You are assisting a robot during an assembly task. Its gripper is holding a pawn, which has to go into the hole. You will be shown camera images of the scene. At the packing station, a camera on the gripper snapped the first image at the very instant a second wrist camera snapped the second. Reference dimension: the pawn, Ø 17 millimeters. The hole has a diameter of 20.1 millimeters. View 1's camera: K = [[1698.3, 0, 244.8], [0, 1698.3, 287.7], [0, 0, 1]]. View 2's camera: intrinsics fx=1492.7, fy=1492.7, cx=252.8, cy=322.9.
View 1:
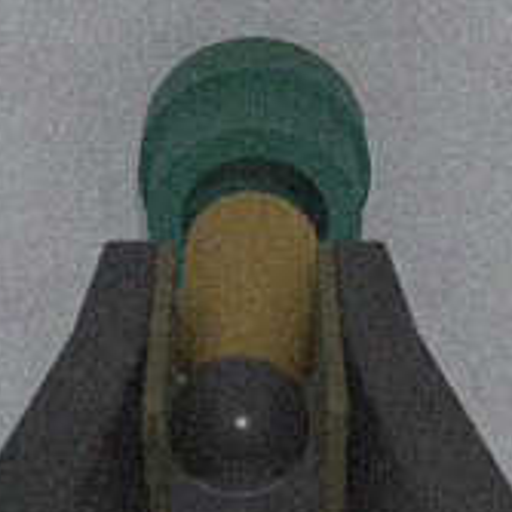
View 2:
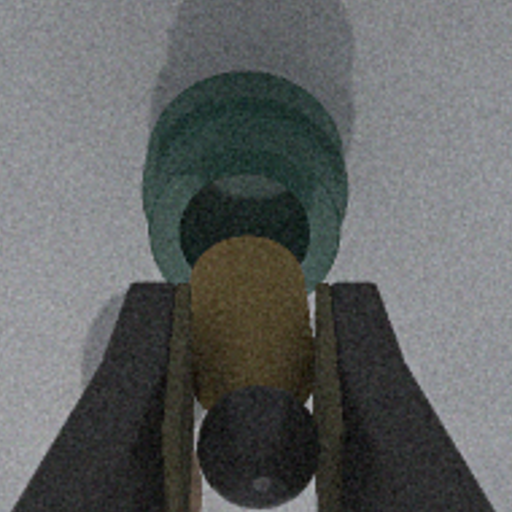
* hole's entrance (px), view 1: [255, 223]
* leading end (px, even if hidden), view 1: [252, 250]
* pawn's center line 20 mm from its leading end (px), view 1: [246, 328]
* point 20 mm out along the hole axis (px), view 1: [255, 297]
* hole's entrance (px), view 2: [244, 235]
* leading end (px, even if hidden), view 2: [246, 286]
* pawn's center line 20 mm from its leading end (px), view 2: [252, 358]
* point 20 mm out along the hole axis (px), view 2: [243, 297]
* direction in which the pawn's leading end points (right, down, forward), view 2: [-0.04, -0.50, 0.86]
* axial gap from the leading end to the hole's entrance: 12.1 mm
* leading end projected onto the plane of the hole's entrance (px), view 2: [247, 249]
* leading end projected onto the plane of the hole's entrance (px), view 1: [252, 207]
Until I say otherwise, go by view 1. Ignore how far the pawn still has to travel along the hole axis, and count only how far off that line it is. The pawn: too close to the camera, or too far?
Too close
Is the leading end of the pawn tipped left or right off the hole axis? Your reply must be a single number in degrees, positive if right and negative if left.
2
